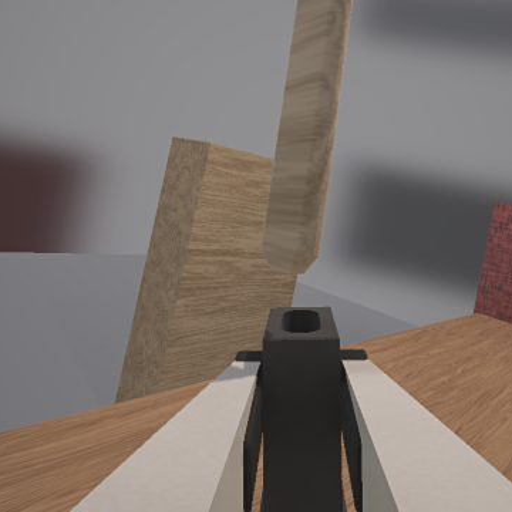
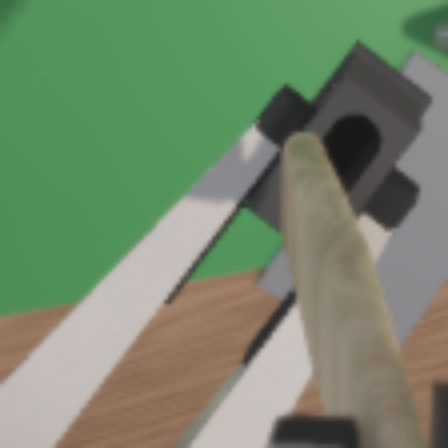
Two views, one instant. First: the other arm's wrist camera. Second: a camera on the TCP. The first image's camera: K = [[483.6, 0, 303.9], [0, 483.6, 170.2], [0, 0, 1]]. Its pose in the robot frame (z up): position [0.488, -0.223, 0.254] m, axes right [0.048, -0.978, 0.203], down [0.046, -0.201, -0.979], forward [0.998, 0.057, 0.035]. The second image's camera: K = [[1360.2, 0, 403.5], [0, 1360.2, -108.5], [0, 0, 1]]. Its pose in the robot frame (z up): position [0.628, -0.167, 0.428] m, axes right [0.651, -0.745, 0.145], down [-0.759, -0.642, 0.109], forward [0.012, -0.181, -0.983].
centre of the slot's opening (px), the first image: (300, 320)
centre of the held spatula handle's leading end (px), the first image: (286, 270)
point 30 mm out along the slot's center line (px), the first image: (299, 179)
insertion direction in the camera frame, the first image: [0.01, 1.00, -0.06]
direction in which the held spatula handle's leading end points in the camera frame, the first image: [-0.14, 0.98, -0.12]
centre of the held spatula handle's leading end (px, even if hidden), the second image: (300, 184)
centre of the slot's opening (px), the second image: (332, 169)
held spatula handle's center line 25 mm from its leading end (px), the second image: (314, 226)
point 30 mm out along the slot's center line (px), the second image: (317, 207)
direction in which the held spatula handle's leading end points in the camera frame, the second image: [-0.14, 0.00, 0.99]
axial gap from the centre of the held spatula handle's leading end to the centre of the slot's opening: 11 mm
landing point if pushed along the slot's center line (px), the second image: (307, 171)
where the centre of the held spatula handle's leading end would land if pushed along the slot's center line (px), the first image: (286, 323)
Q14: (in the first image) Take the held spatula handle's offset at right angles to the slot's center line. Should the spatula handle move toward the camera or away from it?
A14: away
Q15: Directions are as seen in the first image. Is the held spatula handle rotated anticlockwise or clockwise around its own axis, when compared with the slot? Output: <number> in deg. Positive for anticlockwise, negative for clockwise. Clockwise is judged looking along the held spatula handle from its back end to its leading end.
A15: +36.6
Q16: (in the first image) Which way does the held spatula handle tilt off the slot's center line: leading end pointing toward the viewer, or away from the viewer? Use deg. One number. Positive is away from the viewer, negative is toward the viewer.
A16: -3.6
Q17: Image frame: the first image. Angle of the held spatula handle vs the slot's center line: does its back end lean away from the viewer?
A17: yes
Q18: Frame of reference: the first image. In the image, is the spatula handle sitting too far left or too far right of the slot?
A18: Left
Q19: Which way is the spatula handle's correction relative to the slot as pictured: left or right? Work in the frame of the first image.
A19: Right
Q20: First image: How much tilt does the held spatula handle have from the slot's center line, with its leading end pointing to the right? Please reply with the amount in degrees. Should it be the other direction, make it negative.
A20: -8.6
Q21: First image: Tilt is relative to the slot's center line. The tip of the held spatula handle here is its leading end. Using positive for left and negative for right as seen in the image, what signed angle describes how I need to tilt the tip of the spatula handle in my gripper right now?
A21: -8.6°
